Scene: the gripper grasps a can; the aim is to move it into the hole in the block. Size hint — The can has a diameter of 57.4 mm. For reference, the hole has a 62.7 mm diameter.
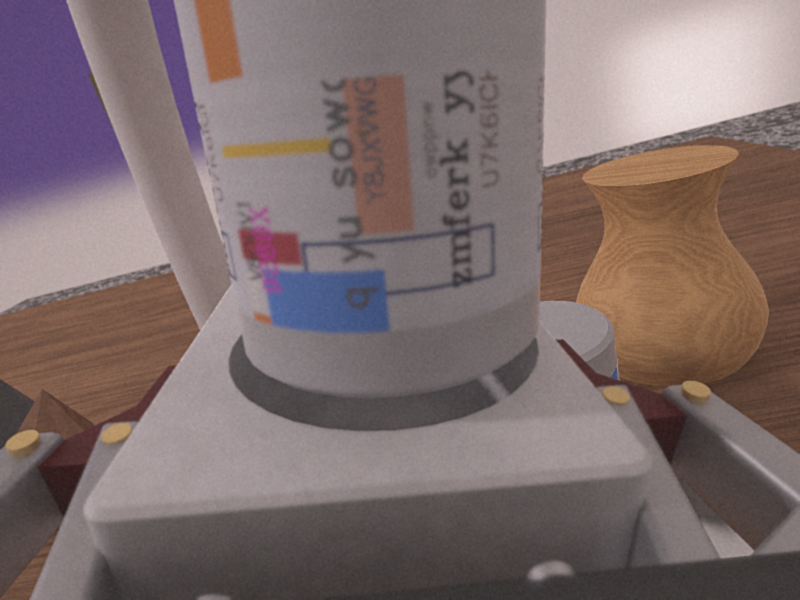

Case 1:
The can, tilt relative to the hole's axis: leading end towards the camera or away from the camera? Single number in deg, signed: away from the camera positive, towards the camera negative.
-3
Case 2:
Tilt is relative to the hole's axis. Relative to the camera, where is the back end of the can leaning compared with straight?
Away from the camera
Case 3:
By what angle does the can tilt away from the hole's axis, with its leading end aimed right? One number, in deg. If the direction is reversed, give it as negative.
3
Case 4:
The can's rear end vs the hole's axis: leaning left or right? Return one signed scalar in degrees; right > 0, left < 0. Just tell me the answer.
-3
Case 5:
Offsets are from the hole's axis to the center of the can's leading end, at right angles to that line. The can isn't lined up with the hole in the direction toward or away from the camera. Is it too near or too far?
Too near
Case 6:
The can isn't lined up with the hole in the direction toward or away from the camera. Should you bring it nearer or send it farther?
Farther
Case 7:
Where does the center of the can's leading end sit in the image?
(392, 328)
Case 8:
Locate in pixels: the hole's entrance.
(384, 337)
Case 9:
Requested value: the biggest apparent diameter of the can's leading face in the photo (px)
269 px
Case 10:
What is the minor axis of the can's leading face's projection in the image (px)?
108 px
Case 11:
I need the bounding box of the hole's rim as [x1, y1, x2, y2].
[229, 284, 538, 431]
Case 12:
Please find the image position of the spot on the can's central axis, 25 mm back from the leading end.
(381, 205)
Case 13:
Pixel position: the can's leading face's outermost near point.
(396, 396)
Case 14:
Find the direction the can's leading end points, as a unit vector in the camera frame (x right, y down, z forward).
[0.08, 0.94, 0.33]
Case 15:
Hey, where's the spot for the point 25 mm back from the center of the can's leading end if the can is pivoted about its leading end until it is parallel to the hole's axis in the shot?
(387, 205)
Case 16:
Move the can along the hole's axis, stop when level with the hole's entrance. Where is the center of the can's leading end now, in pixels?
(392, 341)
